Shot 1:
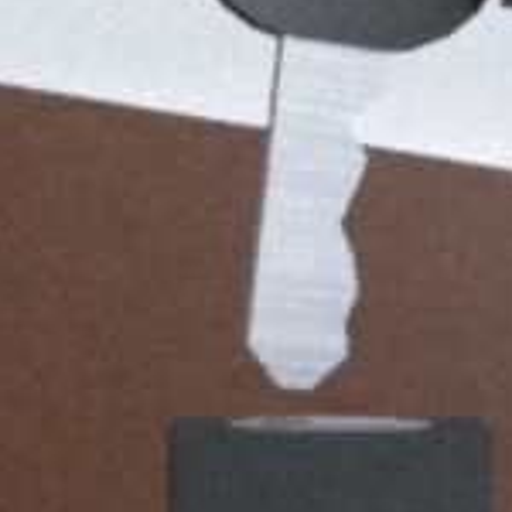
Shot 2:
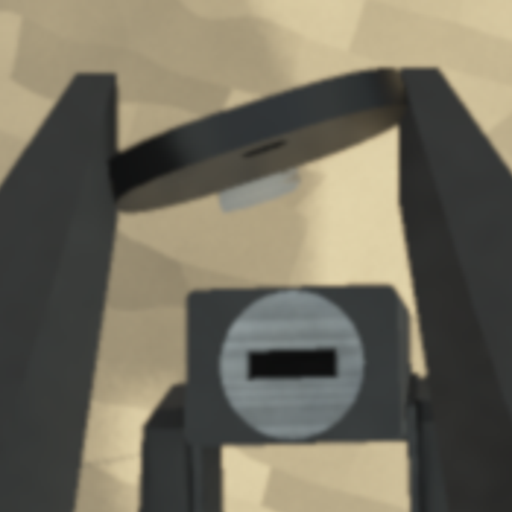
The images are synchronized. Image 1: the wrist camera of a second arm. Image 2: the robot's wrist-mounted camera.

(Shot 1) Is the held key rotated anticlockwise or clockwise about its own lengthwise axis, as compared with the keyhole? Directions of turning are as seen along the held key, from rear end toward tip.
anticlockwise
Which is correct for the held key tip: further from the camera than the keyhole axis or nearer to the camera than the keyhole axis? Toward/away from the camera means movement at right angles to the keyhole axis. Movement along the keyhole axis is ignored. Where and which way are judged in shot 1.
further
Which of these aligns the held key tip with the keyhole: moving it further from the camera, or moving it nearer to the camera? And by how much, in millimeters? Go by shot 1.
17.0 mm nearer
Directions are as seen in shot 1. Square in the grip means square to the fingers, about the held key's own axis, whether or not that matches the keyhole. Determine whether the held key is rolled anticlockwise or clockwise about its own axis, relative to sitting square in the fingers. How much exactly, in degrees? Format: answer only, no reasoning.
17° anticlockwise
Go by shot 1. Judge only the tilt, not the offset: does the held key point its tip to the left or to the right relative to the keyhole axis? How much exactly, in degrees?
7° left
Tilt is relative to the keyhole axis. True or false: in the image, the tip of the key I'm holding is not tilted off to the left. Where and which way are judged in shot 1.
False
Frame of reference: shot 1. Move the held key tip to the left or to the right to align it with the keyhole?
right
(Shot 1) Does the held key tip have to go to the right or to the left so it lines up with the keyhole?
right
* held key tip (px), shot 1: [292, 386]
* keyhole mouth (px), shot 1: [329, 423]
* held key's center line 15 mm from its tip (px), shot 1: [315, 193]
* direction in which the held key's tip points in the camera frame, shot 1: [-0.12, 0.98, 0.17]
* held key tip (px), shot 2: [259, 192]
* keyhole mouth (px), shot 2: [292, 364]
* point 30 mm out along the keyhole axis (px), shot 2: [256, 349]
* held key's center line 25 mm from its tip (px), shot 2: [259, 162]
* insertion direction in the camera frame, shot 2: [0.05, 0.30, 0.95]
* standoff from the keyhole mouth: 1.8 mm
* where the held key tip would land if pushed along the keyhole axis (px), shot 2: [261, 195]
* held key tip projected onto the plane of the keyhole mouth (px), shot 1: [292, 409]
